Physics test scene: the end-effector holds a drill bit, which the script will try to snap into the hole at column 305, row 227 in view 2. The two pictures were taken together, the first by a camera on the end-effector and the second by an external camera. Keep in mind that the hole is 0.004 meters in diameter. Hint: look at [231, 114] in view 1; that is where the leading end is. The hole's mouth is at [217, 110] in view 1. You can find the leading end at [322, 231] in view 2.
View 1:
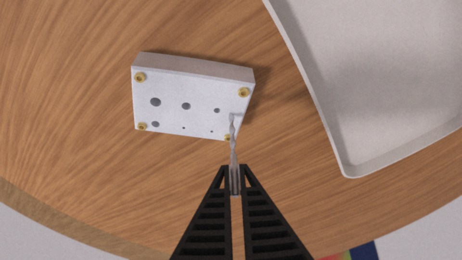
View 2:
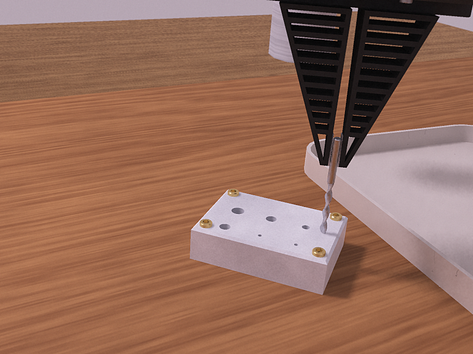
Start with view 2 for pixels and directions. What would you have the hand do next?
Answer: Swing the drill bit's back end 5.1° away from the viewer, pivoting on its leading end. Shift the drill bit 8.5 mm to the left and 2.5 mm away from the viewer. Then slide it straight in.
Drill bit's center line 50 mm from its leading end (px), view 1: [235, 192]
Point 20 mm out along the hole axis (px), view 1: [216, 135]
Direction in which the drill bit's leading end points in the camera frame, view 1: [-0.04, -0.78, 0.63]
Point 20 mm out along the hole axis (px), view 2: [310, 191]
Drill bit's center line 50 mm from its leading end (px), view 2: [337, 141]
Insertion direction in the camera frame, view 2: [-0.07, 0.90, 0.43]
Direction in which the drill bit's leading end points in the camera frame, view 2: [-0.06, 0.86, 0.51]
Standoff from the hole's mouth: 0.3 mm
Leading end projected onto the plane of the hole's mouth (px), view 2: [322, 232]
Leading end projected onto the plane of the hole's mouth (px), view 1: [231, 113]
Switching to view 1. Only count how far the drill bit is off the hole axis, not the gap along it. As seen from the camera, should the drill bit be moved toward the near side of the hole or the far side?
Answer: near
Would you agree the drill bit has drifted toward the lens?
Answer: No
